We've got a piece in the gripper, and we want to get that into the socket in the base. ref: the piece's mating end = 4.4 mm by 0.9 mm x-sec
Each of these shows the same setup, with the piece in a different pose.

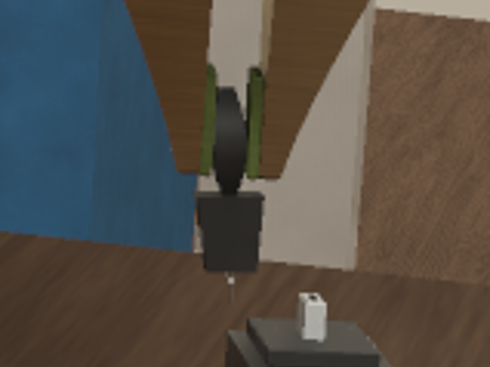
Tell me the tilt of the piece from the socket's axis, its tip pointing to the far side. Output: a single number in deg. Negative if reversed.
-7
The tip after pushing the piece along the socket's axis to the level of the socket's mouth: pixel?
[230, 305]
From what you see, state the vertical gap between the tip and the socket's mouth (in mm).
0 mm

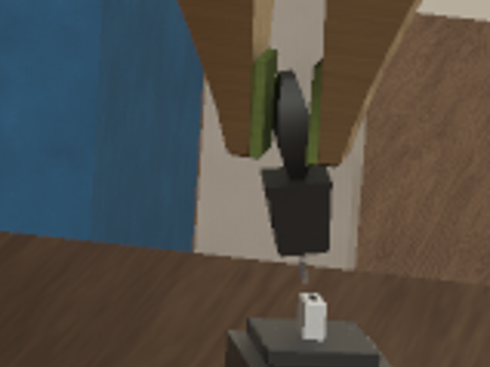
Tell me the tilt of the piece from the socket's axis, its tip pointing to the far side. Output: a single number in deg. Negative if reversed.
+6
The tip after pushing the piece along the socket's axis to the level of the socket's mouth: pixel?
[302, 294]
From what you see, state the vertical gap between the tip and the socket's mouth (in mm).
3 mm

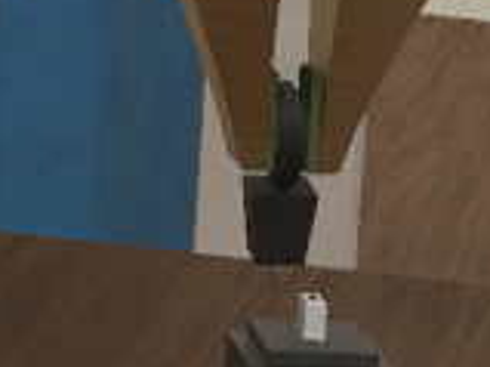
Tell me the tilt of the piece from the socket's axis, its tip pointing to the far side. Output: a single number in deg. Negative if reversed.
+6
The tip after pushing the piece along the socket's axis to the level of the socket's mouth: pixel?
[273, 289]
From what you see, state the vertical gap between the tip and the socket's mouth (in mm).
0 mm

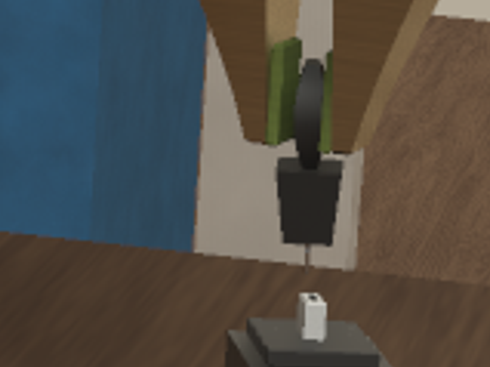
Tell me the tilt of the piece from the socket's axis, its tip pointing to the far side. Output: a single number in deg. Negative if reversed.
+1
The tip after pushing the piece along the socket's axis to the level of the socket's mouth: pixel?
[305, 298]
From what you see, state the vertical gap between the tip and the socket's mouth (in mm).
5 mm

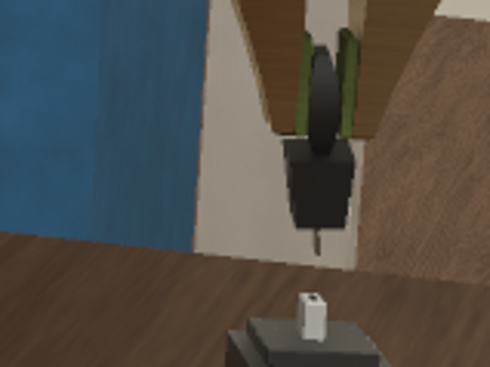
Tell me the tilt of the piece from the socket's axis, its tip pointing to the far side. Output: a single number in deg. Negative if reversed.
+10
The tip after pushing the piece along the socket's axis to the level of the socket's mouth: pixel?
[313, 297]
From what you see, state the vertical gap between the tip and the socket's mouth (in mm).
8 mm

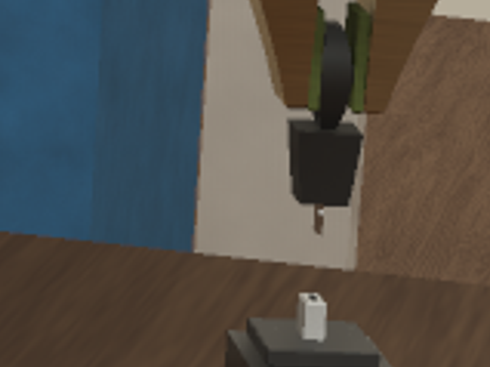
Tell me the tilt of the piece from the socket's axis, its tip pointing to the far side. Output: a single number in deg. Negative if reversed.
0
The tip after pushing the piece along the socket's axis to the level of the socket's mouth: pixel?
[312, 297]
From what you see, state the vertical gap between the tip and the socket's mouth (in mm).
12 mm
